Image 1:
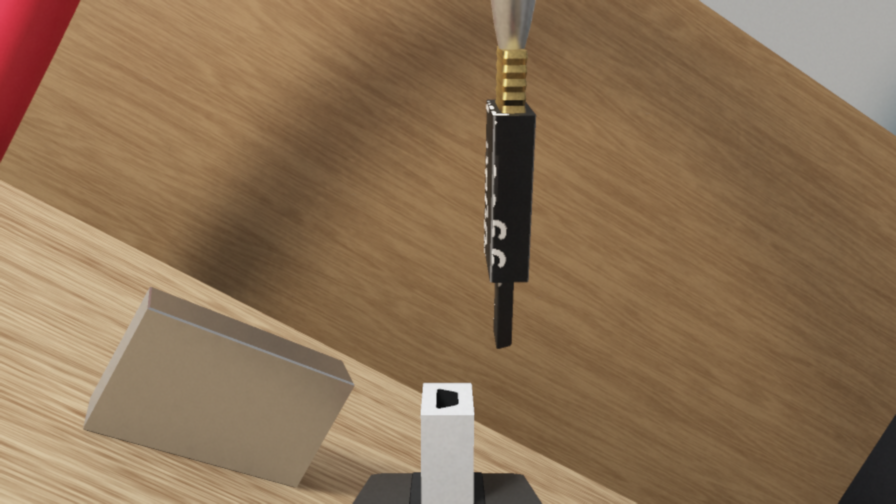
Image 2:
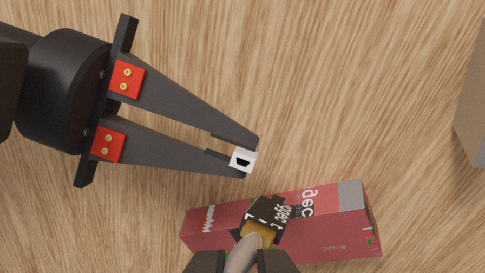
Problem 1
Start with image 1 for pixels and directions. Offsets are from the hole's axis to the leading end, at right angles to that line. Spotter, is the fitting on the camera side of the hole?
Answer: No
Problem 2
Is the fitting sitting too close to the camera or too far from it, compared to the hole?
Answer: Too far
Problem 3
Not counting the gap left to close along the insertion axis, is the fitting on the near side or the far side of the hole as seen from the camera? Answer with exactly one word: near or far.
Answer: far
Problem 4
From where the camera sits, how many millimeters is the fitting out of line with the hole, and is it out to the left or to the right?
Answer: 9.9 mm, to the right
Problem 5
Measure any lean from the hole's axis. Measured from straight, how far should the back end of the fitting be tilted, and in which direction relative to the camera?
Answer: 10°, away from the camera
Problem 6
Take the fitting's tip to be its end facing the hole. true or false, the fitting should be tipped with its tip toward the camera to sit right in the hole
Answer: true
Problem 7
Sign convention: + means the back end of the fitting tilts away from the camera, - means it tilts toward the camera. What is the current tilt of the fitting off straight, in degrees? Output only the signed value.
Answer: -10
